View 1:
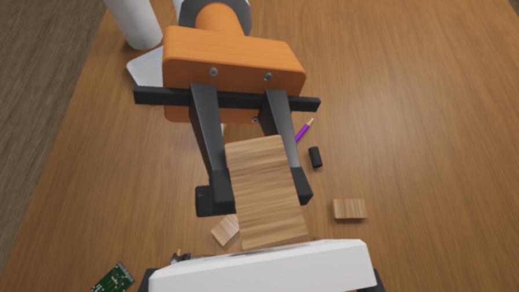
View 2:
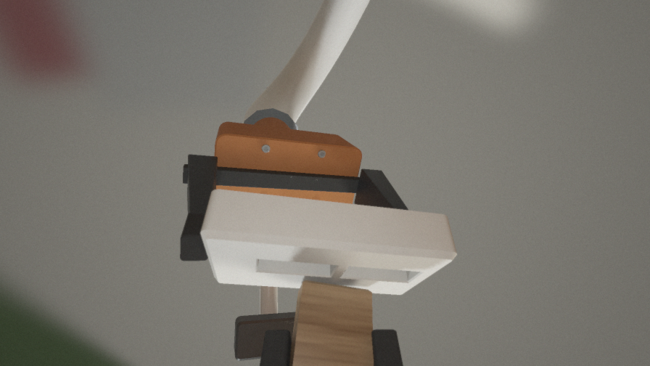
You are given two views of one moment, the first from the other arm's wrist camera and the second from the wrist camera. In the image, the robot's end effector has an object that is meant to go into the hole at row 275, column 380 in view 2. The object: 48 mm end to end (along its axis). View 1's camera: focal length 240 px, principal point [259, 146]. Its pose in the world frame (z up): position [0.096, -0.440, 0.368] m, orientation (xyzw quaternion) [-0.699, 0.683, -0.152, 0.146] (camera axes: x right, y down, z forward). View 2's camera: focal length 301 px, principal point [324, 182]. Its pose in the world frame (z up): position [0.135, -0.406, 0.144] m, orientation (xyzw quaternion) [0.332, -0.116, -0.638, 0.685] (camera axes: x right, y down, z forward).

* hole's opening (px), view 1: [301, 244]
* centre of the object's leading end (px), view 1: [274, 245]
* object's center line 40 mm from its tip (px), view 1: [255, 157]
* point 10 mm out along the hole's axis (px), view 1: [297, 223]
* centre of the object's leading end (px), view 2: [334, 288]
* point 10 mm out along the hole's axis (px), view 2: [383, 303]
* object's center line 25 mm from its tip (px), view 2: [330, 361]
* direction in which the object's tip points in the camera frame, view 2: [0.07, -0.79, 0.61]
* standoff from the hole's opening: 2 mm
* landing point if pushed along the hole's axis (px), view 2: [334, 283]
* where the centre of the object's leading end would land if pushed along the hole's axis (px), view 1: [275, 250]
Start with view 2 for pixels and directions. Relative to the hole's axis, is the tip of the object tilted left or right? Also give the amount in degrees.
right, 3.5°
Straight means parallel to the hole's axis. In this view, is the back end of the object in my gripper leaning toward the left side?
Yes
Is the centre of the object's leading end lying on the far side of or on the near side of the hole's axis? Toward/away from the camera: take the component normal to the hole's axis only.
far side
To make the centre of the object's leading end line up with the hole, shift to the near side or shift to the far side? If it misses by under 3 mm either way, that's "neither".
near side
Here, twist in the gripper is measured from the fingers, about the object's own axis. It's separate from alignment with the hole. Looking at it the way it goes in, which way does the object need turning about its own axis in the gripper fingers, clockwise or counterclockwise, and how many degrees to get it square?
13.4° counterclockwise
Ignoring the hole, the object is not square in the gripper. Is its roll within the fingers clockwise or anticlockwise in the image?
Clockwise
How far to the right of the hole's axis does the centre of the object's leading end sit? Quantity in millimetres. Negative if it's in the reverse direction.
-18
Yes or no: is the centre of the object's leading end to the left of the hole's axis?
yes
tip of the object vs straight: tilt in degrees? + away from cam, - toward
+3.1°
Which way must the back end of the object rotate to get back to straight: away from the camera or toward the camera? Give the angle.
Away from the camera, 3.1°
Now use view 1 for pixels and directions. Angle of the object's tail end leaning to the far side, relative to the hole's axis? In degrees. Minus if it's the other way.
1.0
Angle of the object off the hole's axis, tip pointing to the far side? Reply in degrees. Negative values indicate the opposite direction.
-1.0
